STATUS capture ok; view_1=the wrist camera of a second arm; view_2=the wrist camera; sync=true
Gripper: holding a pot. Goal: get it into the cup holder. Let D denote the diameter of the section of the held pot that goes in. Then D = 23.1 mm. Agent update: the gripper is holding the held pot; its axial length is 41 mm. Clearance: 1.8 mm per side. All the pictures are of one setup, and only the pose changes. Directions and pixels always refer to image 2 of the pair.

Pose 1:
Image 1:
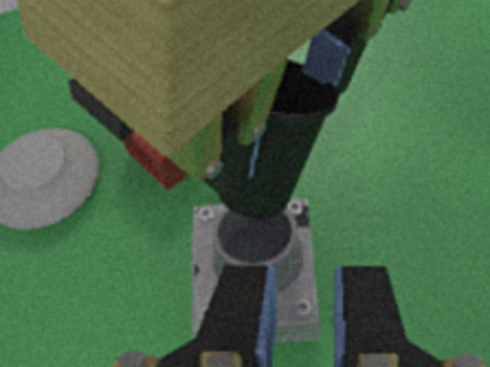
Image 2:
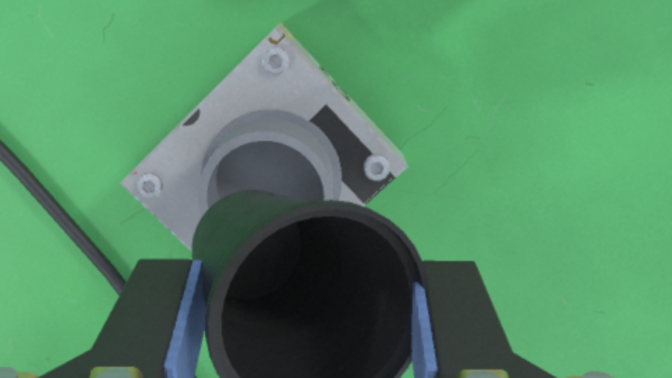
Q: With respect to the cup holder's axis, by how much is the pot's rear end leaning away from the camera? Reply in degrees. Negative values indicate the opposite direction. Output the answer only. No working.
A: -8
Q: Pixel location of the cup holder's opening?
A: [265, 199]
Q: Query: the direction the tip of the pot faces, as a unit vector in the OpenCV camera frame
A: [-0.36, -0.28, 0.89]

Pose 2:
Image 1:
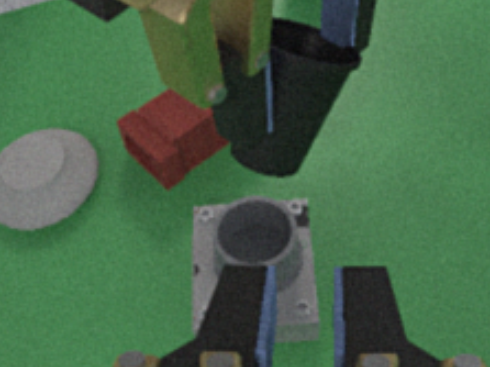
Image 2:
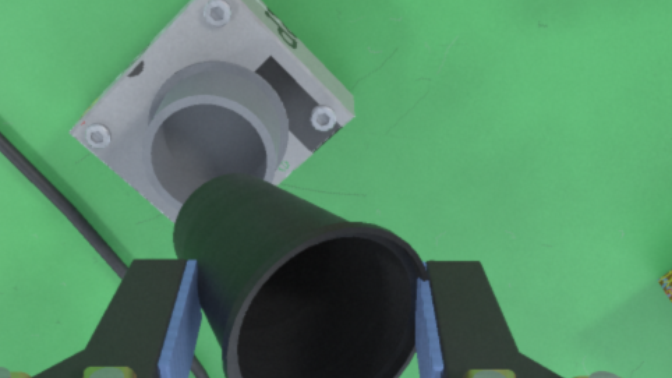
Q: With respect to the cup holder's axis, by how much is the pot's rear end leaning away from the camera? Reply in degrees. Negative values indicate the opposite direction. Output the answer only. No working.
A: -11
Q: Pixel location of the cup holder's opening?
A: [209, 159]
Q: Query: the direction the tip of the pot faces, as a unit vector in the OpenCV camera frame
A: [-0.48, -0.42, 0.77]

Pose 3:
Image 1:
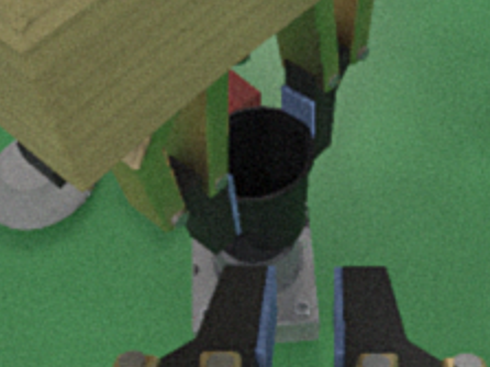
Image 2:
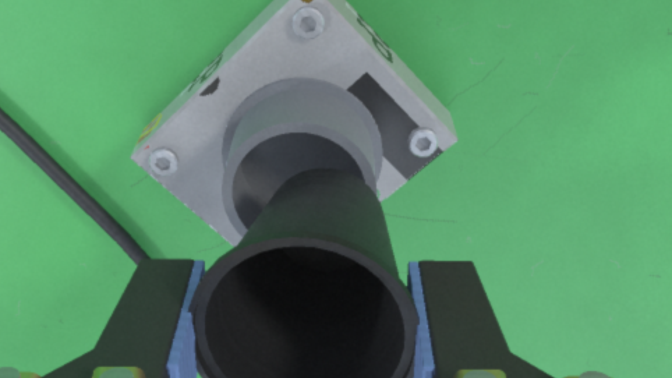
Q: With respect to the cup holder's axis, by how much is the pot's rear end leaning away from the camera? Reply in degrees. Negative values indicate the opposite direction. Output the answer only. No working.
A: -2
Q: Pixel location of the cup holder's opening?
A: [299, 194]
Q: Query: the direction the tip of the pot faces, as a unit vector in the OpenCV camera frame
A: [0.09, -0.49, 0.87]
